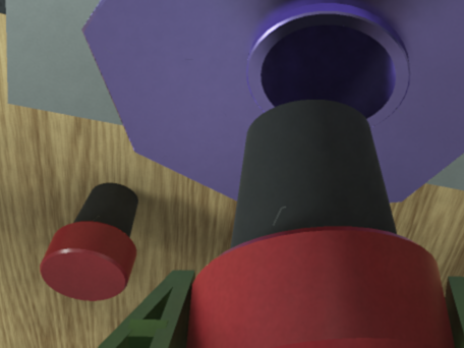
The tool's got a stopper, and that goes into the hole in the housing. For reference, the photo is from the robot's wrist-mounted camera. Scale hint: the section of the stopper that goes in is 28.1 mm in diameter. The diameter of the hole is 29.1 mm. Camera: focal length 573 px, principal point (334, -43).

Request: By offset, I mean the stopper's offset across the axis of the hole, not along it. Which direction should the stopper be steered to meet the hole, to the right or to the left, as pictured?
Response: It should be steered to the right.
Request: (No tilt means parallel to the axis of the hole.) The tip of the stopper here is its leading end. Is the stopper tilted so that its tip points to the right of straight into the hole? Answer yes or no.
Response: no
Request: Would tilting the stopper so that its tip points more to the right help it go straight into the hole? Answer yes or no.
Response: yes
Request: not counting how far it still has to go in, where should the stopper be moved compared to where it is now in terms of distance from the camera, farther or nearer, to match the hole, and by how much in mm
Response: nearer, 2.9 mm
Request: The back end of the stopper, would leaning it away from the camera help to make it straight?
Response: No
